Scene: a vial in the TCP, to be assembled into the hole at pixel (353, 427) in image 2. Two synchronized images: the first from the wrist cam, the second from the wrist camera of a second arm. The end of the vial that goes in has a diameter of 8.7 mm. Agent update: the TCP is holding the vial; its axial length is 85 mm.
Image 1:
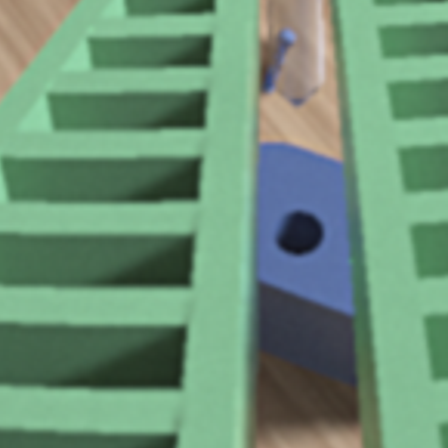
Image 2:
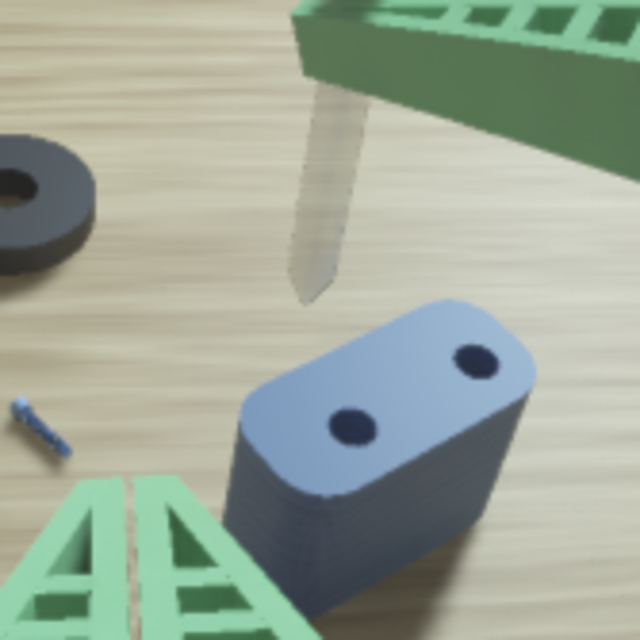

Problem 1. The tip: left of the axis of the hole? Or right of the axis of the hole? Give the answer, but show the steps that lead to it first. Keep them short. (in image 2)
Tip at [305, 301], hole at [353, 427]
Gap along the axis ≈ 24.7 mm
Pushed straight in, it lands at [287, 393]
Its miss has a component of 71.5 px left
Scale that way ≈ 5.26 px/mm
Offset = 71.5 / 5.26 = 13.6 mm
So: Left
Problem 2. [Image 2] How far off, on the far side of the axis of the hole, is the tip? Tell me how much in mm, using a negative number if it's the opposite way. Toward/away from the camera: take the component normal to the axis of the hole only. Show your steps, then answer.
Image 2: tip at [305, 301], hole at [353, 427]
Image 1: tip at [298, 101], hole at [298, 233]
Let g be the gap along the axis, d the offset away from image 2's camera, and s the offset to the right in image 2
s ≈ -13.6 mm
In image 2 it looks 19.6 mm out along the axis: 0.66 g + 0.75 d + 0.03 s = 19.6
In image 1 it looks 0.9 mm across the axis (right is positive): 0.96 d + 0.27 s = 0.9
Solving: g = 24.9 mm, d = 4.8 mm
So: 4.8
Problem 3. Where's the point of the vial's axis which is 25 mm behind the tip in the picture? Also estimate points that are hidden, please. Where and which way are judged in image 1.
[294, 20]
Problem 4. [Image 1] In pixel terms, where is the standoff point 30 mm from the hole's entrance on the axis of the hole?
[295, 157]
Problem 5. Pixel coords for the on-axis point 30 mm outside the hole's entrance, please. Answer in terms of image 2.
[381, 315]
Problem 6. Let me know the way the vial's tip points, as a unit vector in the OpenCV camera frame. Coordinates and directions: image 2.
[0.00, 0.65, 0.76]
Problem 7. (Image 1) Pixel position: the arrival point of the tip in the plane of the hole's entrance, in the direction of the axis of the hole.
[300, 167]
